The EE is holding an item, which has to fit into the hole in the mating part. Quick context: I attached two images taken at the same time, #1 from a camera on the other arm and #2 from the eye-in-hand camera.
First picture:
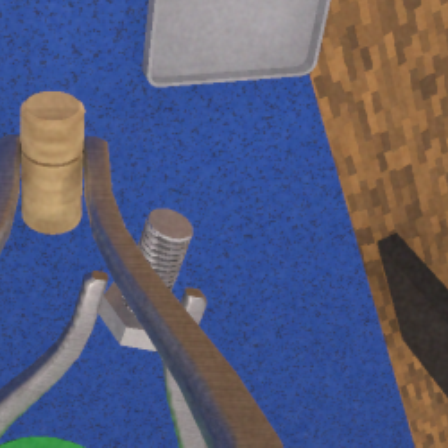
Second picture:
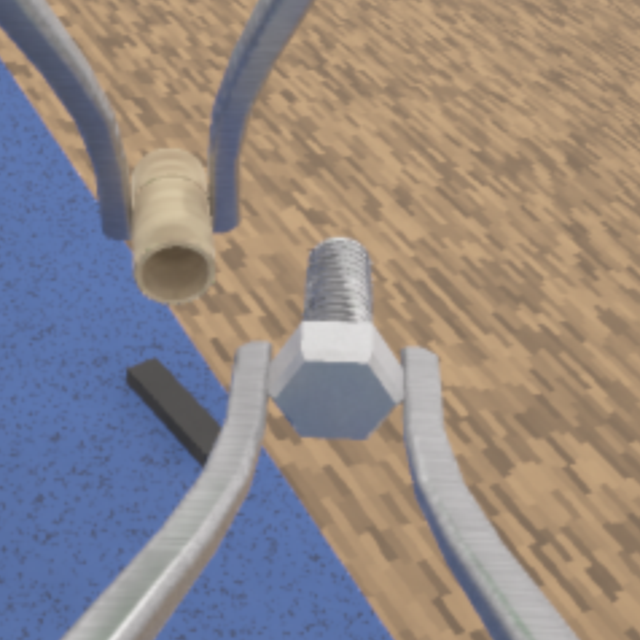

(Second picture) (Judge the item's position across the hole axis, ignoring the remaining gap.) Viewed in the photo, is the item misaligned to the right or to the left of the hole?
Right
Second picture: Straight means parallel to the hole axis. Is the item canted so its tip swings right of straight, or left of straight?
Right
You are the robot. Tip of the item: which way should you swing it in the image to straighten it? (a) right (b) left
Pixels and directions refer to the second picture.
b
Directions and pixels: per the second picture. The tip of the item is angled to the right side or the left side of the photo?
It is angled to the right side.
